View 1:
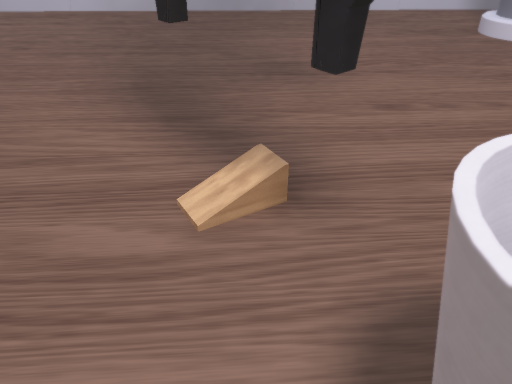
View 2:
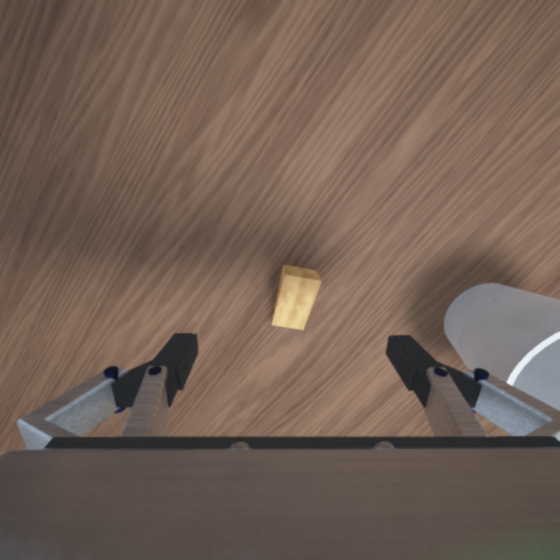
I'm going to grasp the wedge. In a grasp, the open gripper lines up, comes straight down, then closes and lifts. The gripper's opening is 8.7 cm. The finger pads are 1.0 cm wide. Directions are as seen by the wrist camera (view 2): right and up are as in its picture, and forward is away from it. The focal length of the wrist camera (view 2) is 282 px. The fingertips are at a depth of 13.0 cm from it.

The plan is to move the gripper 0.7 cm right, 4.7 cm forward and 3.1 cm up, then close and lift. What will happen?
It's held firmly, and lifts cleanly.

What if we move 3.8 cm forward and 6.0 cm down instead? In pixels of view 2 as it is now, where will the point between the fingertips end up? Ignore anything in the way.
[290, 430]

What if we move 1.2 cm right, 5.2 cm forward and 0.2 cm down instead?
[308, 328]
